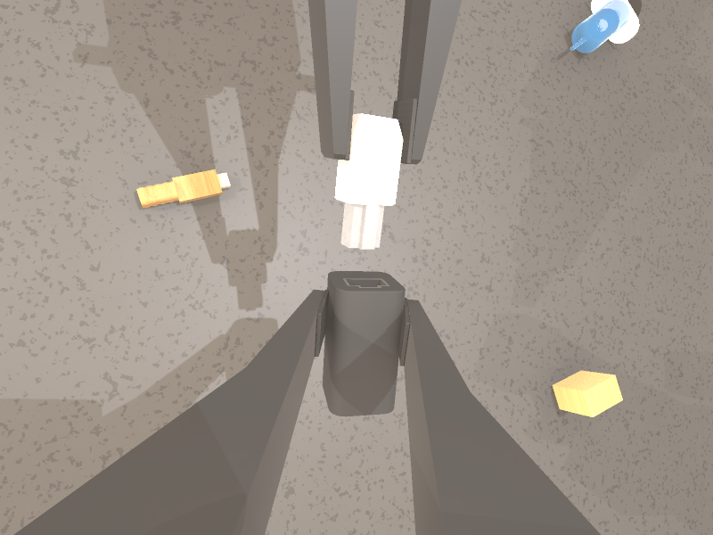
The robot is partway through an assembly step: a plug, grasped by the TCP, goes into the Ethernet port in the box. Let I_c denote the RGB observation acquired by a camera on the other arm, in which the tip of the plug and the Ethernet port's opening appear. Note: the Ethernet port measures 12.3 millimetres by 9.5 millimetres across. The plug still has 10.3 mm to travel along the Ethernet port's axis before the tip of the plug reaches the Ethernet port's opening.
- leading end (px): (360, 246)
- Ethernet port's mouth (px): (365, 282)
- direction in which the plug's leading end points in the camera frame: [-0.10, 0.96, 0.26]
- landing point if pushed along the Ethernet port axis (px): (358, 275)

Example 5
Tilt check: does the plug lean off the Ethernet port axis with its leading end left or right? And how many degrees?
2° left

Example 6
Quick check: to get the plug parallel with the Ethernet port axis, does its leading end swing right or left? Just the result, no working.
right

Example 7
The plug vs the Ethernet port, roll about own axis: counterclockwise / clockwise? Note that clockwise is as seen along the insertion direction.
counterclockwise

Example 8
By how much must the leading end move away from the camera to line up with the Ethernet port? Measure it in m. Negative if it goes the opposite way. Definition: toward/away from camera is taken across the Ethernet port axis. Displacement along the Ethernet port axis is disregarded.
-0.009

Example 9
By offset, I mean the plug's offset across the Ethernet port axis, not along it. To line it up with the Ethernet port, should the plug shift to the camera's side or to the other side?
the camera's side
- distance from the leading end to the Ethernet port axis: 0.009 m
